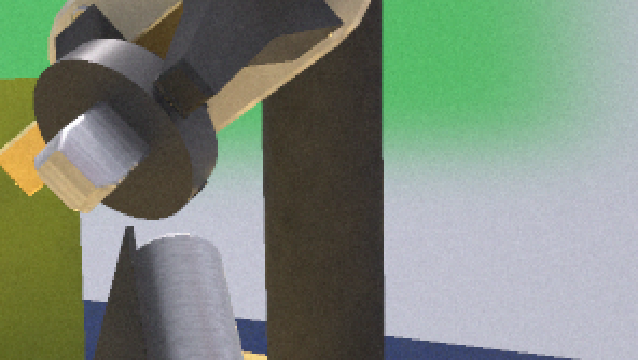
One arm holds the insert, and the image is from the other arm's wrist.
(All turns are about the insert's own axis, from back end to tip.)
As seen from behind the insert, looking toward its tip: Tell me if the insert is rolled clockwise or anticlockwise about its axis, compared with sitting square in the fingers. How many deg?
Clockwise, 6°
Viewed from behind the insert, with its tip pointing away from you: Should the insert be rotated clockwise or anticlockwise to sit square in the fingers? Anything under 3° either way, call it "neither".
Anticlockwise
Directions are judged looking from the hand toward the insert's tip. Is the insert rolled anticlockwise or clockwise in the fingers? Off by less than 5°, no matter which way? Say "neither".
Clockwise
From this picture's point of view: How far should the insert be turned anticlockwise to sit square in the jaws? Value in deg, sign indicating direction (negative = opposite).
-6
